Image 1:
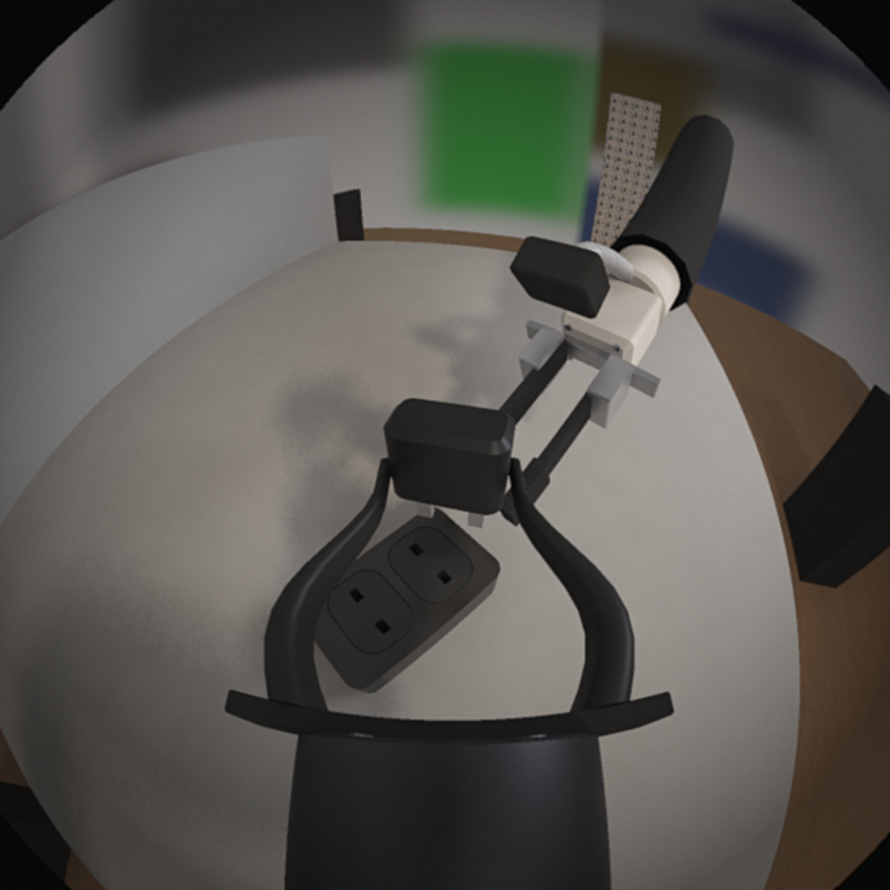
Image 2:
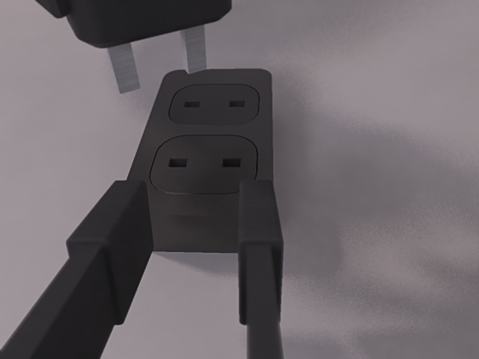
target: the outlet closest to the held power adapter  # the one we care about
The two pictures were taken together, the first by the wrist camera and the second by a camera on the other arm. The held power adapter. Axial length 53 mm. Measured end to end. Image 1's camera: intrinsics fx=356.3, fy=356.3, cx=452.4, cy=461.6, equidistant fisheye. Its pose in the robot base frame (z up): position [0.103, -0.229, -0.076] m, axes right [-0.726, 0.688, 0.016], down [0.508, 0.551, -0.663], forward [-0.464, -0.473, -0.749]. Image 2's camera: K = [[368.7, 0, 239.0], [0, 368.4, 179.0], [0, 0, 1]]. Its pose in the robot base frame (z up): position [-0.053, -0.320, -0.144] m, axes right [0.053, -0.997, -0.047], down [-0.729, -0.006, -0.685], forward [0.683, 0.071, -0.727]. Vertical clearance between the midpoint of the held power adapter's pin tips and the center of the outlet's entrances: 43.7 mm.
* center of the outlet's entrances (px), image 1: (429, 562)
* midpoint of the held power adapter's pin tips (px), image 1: (450, 518)
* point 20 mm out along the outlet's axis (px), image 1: (428, 545)
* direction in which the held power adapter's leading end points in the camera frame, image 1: [0.00, 0.72, 0.70]
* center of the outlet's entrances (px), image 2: (204, 162)
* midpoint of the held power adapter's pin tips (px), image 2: (162, 78)
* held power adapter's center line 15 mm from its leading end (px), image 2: (155, 32)
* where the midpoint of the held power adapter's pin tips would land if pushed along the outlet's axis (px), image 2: (184, 175)
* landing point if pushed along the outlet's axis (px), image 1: (449, 562)
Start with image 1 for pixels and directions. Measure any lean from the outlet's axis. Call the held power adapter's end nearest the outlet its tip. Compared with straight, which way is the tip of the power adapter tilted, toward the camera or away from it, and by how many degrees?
Toward the camera, 5°
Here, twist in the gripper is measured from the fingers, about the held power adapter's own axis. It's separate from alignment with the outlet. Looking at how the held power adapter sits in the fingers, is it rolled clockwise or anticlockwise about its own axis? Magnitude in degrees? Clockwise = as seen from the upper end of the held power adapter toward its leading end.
clockwise, 14°
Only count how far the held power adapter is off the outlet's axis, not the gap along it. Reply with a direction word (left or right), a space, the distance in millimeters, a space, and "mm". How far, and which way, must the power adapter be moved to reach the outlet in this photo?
left 10.6 mm
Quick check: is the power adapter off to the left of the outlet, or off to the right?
It's off to the right.
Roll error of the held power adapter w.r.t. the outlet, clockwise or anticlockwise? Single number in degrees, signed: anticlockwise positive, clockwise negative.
32
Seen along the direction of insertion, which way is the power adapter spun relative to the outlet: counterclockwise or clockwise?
It's spun counterclockwise.
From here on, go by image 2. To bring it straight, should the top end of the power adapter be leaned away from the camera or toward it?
Lean it 3 degrees away from the camera.
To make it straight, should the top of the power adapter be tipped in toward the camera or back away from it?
It should be tipped 3 degrees back away from the camera.
